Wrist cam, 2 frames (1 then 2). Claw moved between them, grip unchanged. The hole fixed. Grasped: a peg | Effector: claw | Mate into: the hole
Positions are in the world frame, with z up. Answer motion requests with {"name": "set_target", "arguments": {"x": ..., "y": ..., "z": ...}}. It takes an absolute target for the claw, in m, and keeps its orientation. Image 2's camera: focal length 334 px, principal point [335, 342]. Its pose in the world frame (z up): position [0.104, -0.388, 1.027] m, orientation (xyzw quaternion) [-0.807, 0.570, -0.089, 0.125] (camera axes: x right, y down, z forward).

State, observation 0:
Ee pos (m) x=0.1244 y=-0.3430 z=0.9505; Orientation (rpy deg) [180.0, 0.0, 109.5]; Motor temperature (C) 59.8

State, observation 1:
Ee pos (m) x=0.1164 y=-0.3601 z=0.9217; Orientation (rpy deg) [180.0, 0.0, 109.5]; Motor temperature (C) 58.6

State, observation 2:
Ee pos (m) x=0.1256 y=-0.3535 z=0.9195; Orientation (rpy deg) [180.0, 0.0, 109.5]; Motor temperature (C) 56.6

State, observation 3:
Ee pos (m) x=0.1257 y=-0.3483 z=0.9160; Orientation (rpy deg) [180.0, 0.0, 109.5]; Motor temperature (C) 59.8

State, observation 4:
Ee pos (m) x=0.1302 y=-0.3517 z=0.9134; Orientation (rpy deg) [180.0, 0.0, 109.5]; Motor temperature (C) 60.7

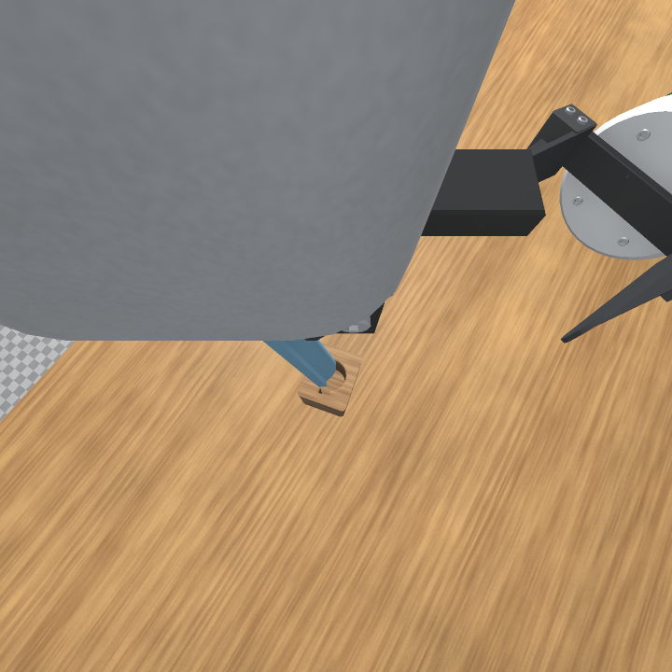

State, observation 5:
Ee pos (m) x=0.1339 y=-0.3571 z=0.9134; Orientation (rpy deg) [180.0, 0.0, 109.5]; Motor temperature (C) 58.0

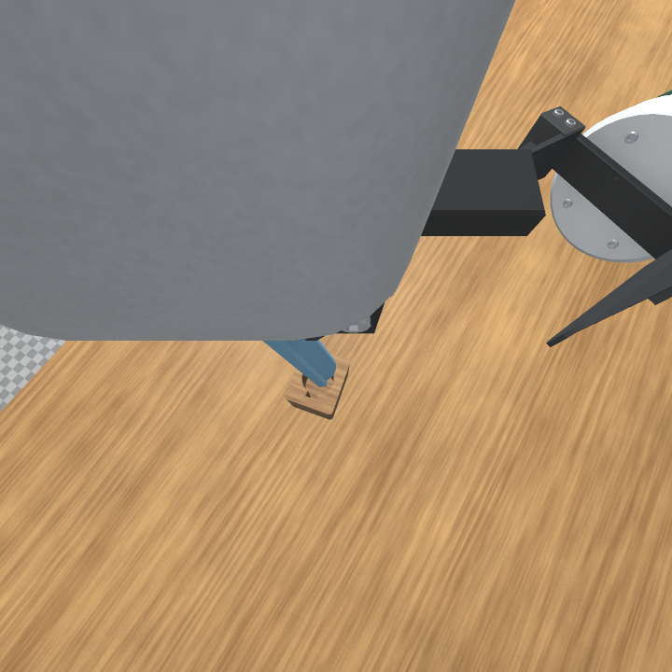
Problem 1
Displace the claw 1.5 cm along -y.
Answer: {"name": "set_target", "arguments": {"x": 0.1339, "y": -0.3721, "z": 0.9134}}
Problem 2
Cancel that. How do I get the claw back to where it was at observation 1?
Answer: {"name": "set_target", "arguments": {"x": 0.1164, "y": -0.3601, "z": 0.9217}}
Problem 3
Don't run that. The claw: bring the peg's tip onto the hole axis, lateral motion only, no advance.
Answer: {"name": "set_target", "arguments": {"x": 0.1300, "y": -0.3562, "z": 0.9134}}
